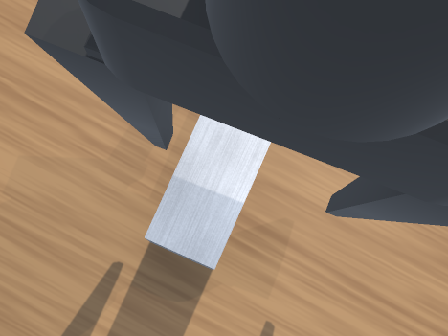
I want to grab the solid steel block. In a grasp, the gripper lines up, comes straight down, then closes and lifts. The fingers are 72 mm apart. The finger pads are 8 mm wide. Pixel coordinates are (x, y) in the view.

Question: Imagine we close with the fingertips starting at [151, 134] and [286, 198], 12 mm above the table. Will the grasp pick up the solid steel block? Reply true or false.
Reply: true
